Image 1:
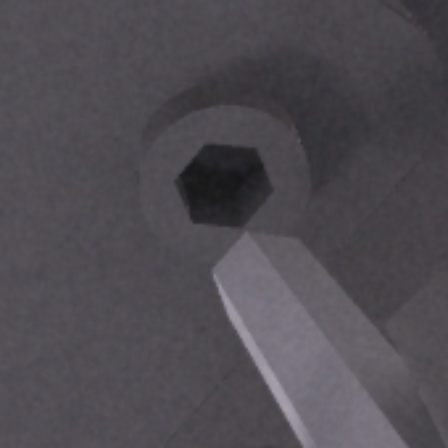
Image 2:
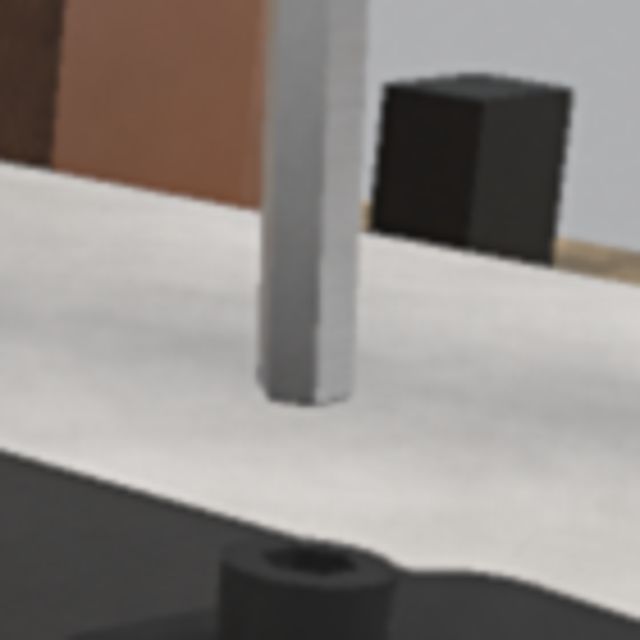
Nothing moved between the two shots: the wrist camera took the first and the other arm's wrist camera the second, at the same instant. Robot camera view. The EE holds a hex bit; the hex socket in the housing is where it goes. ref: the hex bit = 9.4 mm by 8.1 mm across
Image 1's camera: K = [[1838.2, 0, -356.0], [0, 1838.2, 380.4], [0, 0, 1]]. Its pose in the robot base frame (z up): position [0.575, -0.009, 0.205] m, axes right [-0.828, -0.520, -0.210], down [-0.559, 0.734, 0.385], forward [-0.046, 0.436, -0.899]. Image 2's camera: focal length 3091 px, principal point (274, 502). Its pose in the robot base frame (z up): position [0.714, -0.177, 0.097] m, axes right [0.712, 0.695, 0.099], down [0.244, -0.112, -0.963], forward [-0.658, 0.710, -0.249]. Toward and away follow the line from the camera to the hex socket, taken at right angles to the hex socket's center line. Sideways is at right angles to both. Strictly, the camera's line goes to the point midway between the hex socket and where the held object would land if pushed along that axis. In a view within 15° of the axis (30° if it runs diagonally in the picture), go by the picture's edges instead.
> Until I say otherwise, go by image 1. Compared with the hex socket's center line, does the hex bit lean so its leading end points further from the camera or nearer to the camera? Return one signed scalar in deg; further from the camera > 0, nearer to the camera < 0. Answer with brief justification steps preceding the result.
If it were straight, the hex bit would be seen about 20° from end-on
It's seen about 15° from end-on
Its rear end leans 20 - 15 = 5° nearer to the camera, so its leading end points further from the camera
=> 5
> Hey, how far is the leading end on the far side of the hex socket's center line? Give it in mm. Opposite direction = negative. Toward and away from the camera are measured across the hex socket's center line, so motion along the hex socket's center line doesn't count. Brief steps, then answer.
Image 1: leading end at (262, 276), hex socket at (223, 186)
Image 2: leading end at (304, 393), hex socket at (310, 560)
Let g be the gap along the axis, d the offset away from image 1's camera, and s the offset to the right in image 1
s ≈ 1.3 mm
In image 1 it looks 9.0 mm out along the axis: 0.3 g + 0.95 d - 0.01 s = 9.0
In image 2 it looks 15.3 mm out along the axis: 0.96 g + 0.26 d - 0.05 s = 15.3
Solving: g = 14.7 mm, d = 4.8 mm
=> 4.8
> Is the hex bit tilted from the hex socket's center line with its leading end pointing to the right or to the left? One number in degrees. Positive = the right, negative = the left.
-5
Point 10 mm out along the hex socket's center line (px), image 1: (231, 216)
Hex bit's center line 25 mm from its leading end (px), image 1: (310, 344)
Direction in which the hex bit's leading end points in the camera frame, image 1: [0.16, -0.27, 0.95]
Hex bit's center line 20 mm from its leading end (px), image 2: (311, 183)
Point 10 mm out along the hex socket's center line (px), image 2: (321, 455)
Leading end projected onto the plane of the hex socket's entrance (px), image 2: (288, 545)
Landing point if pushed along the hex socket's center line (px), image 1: (248, 227)
